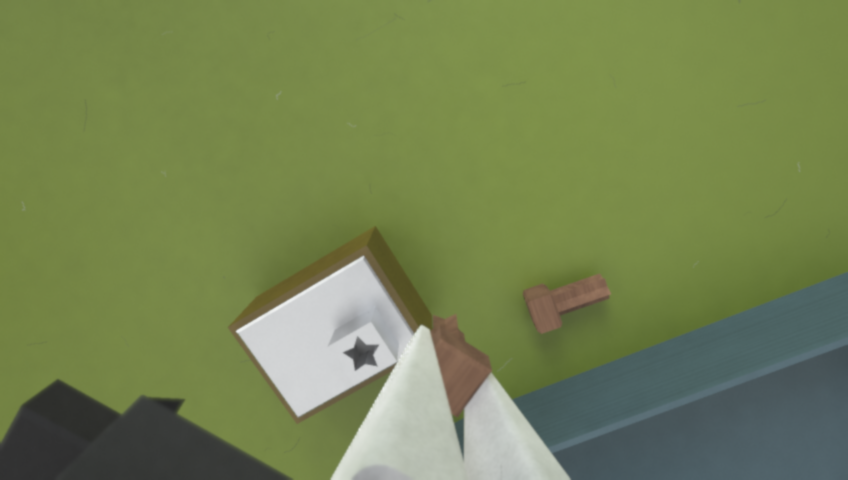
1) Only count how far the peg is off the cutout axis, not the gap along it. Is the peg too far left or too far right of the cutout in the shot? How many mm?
Right, 22.9 mm
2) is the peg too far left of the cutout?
no
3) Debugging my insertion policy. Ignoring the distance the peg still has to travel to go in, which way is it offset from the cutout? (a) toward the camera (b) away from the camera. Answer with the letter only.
a
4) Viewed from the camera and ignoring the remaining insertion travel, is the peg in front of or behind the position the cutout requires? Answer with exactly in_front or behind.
in_front
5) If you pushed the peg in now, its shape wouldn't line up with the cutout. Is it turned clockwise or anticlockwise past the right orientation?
It's turned anticlockwise past it.
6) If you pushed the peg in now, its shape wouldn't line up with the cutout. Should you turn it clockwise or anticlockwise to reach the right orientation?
Turn it clockwise.
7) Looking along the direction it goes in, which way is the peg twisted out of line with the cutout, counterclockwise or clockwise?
It's twisted 26° counterclockwise out of line.
